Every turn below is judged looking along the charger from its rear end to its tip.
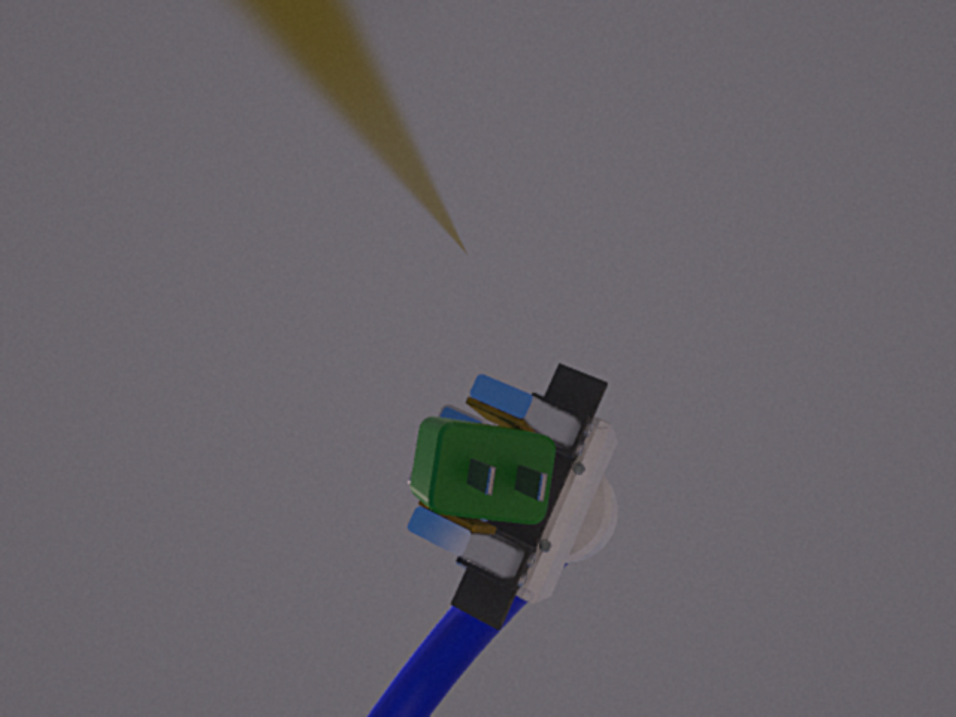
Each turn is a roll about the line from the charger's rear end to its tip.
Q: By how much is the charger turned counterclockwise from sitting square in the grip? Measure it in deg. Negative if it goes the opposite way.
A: -17

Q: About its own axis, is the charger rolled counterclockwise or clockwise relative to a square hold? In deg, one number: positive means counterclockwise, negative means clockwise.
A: -17
